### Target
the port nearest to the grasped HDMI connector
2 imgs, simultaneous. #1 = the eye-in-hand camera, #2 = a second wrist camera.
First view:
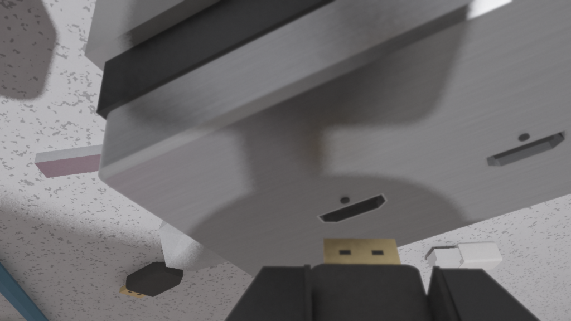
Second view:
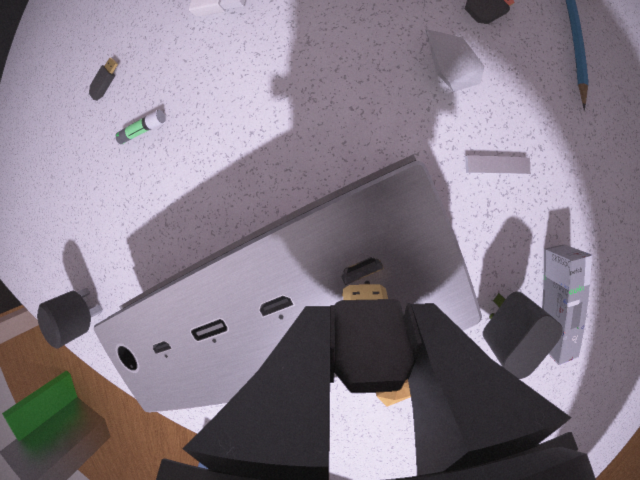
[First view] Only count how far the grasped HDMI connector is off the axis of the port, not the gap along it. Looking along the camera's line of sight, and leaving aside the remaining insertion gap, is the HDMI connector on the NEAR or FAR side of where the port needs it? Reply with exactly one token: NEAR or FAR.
NEAR
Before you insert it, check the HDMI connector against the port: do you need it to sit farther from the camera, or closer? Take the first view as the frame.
Farther
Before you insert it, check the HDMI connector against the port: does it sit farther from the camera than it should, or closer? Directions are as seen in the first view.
Closer
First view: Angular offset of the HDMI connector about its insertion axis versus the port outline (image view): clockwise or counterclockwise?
clockwise
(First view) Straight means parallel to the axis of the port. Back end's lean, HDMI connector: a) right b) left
b
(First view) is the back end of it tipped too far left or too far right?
left
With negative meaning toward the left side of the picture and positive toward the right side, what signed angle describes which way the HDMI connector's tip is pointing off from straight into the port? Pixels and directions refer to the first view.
+3°
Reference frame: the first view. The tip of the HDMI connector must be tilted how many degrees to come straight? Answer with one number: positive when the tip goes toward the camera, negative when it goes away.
+22°
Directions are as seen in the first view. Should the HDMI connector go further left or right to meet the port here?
right
